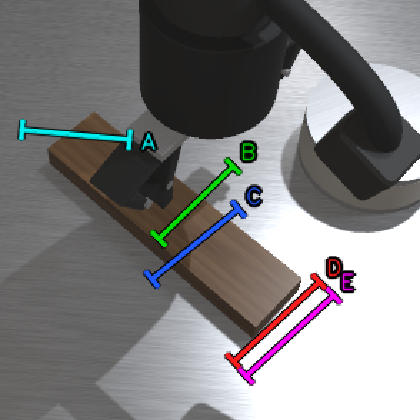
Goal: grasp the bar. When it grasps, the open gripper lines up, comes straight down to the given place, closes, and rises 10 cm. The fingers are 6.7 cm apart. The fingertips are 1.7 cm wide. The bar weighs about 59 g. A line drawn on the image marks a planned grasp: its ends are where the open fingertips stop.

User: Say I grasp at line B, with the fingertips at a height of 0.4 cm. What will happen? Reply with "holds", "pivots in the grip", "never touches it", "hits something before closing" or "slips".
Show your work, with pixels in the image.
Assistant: Open fingertips: (158, 238) and (233, 166)
Way in: a finger hits the bar at (169, 238).
Answer: hits something before closing
